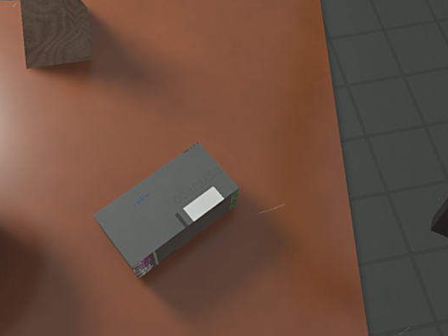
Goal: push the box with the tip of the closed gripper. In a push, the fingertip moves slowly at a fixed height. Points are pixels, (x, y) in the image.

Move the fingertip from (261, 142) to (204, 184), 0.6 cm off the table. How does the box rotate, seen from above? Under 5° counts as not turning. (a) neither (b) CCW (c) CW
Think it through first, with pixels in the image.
In the image, it goes mostly left.
The center of mass is at (168, 210). Projected to the push's height, it's at (169, 215).
The push's line passes through the center of mass.
Pushing left, through the center of mass, slides it with almost no turn.
Answer: a
